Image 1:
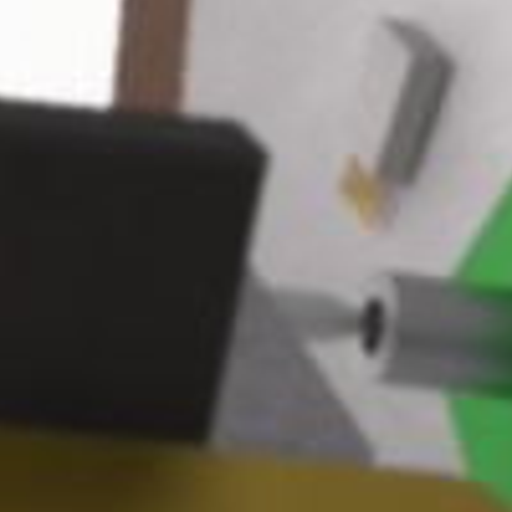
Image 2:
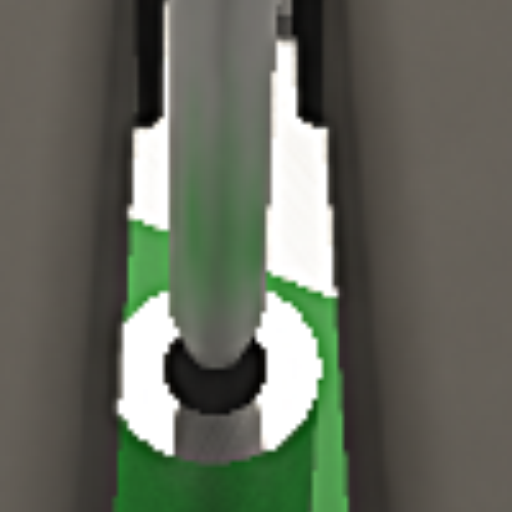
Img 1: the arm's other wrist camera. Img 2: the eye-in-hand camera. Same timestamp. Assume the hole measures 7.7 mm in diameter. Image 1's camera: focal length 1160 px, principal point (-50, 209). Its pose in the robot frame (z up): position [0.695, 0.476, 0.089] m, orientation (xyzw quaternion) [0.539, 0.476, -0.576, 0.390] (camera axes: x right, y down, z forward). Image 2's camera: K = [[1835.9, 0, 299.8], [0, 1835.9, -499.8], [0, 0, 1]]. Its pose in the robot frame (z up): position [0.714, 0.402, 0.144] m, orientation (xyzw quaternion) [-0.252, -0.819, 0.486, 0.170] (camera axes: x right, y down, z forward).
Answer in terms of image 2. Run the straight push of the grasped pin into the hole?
Yes. It's lined up and straight, so guide it straight in.
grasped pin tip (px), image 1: (355, 323)
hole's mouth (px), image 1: (372, 325)
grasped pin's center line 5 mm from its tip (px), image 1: (317, 318)
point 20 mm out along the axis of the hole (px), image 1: (220, 306)
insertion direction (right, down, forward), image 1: [0.99, 0.13, 0.03]
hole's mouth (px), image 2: (215, 367)
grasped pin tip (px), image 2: (216, 344)
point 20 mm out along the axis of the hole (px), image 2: (219, 168)
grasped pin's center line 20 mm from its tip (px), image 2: (220, 142)
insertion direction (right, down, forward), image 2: [-0.03, 0.88, 0.47]
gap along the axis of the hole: 2.2 mm
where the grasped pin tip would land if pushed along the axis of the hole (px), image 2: (216, 364)
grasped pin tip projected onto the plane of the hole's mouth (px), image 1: (371, 325)
